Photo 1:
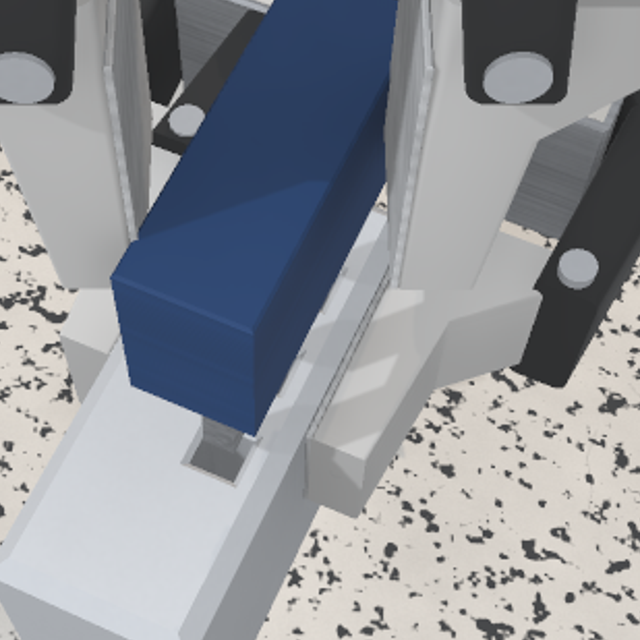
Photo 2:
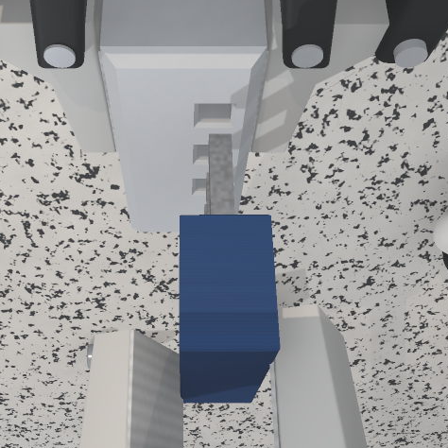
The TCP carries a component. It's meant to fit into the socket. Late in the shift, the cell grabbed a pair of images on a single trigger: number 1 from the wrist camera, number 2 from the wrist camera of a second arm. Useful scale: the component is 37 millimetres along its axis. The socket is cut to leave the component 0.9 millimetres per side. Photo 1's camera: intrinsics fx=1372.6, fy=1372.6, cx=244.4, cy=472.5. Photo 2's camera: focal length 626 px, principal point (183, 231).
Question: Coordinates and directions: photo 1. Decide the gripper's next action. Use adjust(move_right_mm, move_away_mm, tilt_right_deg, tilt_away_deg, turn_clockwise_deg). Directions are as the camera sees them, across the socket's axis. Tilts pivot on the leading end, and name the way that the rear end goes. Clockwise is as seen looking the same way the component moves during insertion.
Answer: adjust(-0.6, 0.3, 0, 0, 0)
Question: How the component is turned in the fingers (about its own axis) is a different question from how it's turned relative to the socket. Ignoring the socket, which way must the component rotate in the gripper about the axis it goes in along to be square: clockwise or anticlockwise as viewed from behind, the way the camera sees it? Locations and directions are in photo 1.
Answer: anticlockwise
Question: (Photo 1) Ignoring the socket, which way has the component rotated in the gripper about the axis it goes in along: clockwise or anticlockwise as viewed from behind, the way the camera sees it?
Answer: clockwise
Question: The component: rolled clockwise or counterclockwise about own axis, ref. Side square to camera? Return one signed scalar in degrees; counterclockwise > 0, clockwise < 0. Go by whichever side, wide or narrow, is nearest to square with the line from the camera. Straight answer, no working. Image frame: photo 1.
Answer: -24
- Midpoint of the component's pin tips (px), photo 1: (272, 344)
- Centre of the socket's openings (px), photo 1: (267, 362)
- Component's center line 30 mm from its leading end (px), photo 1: (274, 181)
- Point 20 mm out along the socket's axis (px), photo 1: (267, 267)
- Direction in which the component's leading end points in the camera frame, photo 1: [0.01, 0.41, 0.91]
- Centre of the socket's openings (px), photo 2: (211, 155)
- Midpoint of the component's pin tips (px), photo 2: (216, 177)
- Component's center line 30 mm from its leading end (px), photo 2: (220, 340)
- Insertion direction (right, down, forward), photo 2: [0.00, -0.90, 0.43]
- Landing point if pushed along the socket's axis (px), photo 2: (215, 154)
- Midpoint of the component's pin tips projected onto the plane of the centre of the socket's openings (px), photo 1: (272, 364)
